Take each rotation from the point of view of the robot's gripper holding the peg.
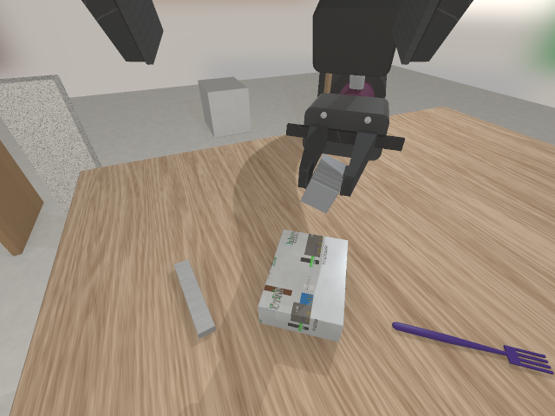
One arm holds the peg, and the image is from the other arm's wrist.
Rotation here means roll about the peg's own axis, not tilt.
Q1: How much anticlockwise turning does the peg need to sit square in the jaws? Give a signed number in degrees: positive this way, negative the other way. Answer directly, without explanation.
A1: -18
